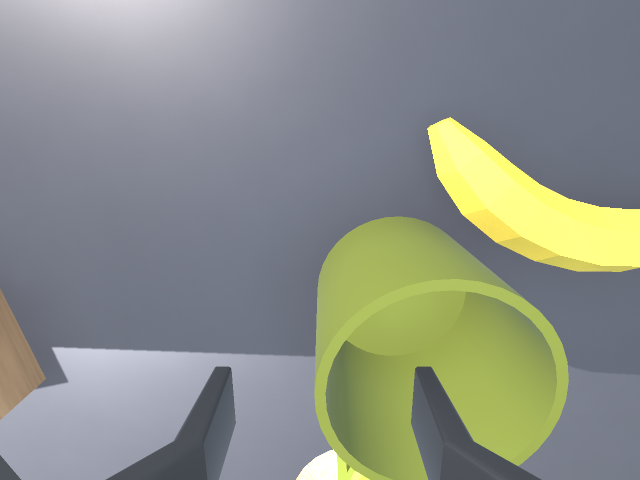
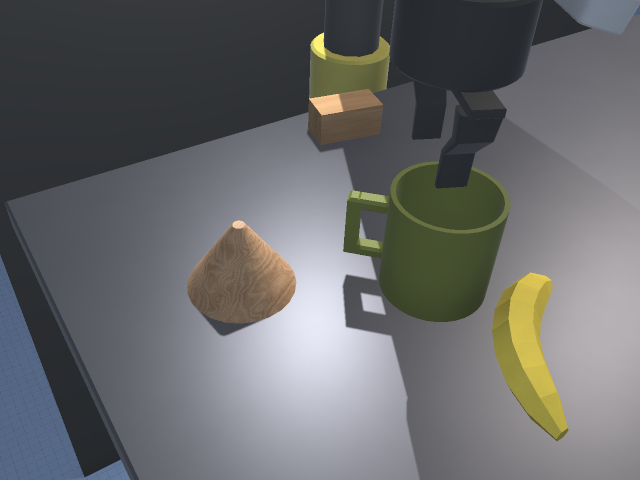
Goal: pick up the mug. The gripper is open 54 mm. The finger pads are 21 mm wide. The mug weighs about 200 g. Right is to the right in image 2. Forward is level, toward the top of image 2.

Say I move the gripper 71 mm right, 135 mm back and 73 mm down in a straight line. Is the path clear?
No
